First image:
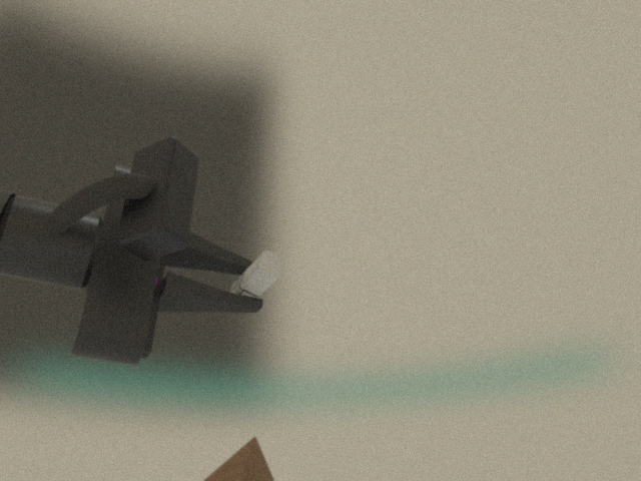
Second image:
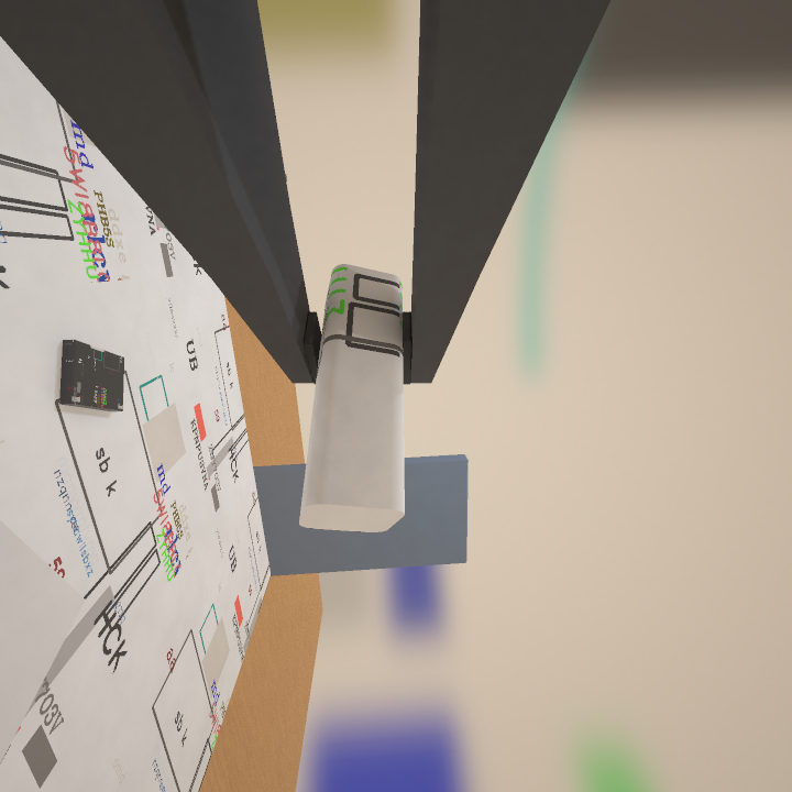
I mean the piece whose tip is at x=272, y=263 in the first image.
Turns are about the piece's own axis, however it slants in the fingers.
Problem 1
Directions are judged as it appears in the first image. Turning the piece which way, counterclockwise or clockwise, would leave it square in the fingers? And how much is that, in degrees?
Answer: 16.2° counterclockwise
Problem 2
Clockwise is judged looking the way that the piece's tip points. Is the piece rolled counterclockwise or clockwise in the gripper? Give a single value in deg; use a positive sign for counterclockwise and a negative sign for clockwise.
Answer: 16.2
